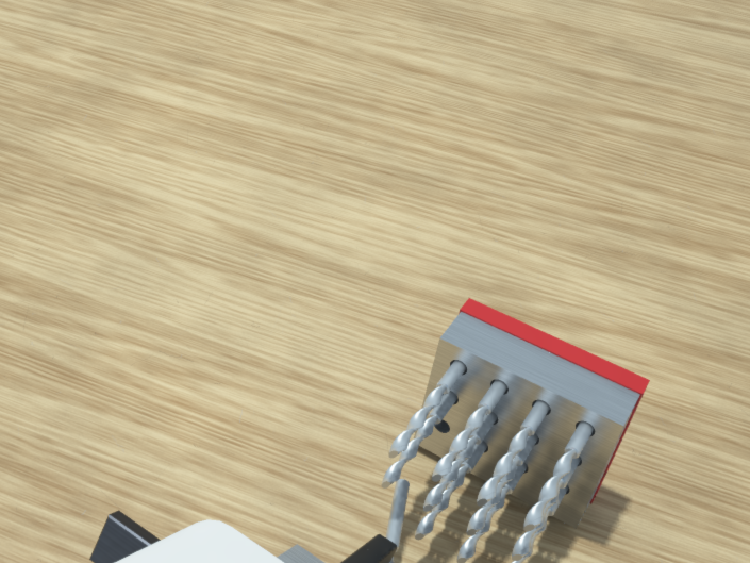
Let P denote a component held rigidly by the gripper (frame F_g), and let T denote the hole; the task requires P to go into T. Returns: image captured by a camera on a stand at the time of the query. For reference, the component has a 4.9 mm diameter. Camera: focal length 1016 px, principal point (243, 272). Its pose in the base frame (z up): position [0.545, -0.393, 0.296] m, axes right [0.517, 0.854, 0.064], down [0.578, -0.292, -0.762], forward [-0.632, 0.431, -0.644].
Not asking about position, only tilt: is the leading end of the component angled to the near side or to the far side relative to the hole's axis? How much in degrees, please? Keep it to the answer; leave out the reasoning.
7° to the far side

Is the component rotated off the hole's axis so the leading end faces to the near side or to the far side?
Far side

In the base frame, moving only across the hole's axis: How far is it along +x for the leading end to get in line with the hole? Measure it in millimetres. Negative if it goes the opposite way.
0.0

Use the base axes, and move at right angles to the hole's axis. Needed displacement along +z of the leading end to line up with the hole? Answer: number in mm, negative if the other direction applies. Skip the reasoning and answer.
2.5

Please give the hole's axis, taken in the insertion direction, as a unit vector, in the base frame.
[-0.41, 0.91, 0.00]

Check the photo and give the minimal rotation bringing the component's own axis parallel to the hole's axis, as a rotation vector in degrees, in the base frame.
[2, 1, -19]

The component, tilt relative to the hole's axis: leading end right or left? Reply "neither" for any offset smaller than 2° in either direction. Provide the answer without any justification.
Left

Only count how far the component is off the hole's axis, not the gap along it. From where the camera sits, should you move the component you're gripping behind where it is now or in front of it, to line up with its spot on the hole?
In front

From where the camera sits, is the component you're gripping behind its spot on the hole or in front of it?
Behind
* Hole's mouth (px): (441, 425)
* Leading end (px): (402, 482)
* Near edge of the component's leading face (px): (404, 479)
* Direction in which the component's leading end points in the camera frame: [0.25, -0.58, 0.77]
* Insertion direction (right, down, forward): [0.56, -0.51, 0.65]
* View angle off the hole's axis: 48°
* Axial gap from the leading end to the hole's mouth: 30.8 mm
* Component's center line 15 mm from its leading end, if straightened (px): (382, 510)
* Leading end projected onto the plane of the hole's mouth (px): (440, 430)
